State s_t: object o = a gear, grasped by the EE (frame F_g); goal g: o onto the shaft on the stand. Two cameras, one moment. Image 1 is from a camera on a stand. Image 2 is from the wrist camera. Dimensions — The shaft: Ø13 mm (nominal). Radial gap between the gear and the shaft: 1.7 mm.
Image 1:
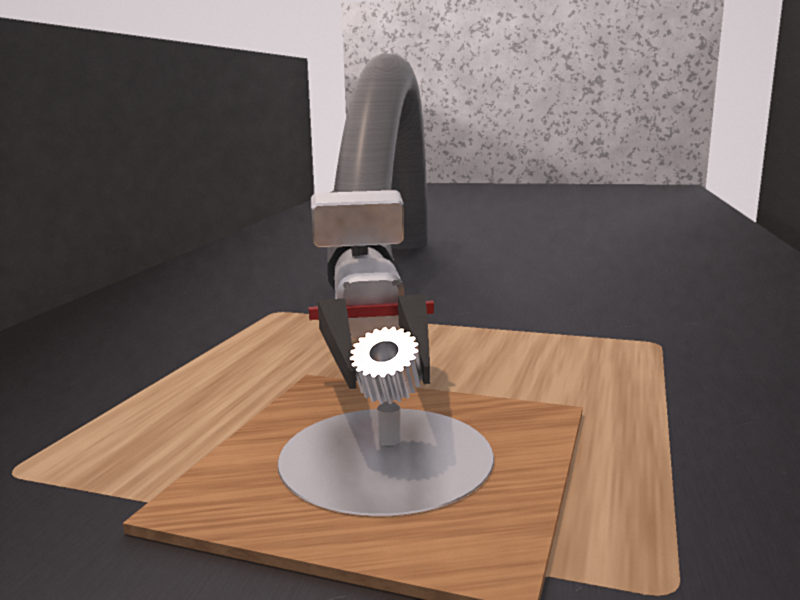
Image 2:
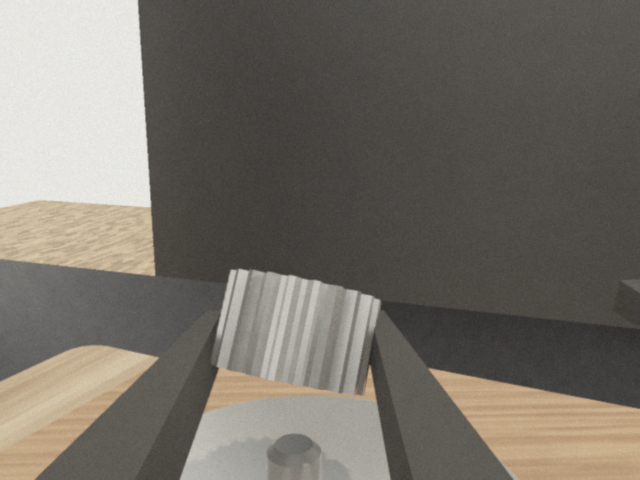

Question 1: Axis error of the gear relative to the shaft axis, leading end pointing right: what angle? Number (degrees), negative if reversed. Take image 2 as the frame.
-13
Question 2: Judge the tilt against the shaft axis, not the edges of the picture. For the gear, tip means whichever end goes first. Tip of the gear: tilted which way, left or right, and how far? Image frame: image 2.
13° to the left
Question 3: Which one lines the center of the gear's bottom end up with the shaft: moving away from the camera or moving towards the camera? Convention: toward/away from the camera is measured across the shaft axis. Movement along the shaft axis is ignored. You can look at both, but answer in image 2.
Towards
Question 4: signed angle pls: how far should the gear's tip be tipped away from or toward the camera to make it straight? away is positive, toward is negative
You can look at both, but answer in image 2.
+23°
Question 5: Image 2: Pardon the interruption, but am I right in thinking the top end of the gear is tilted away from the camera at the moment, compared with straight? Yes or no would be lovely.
Yes
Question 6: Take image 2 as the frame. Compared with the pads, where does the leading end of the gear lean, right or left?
Left
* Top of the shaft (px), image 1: (388, 404)
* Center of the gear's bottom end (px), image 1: (391, 378)
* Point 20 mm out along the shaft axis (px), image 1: (387, 371)
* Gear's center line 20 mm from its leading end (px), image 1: (384, 353)
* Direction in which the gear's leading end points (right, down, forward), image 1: [0.17, 0.74, 0.65]
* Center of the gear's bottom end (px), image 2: (286, 378)
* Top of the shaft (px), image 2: (293, 443)
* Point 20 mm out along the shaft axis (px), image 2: (293, 365)
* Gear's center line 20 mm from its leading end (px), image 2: (304, 294)
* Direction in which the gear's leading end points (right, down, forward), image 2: [-0.20, 0.96, -0.18]
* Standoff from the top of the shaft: 16.0 mm
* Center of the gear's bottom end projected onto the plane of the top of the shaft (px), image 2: (287, 440)
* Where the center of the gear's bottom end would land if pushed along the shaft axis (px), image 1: (391, 405)
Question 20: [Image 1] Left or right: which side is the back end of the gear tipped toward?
Left
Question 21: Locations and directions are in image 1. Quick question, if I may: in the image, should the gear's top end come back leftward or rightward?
It should come back 9° rightward.
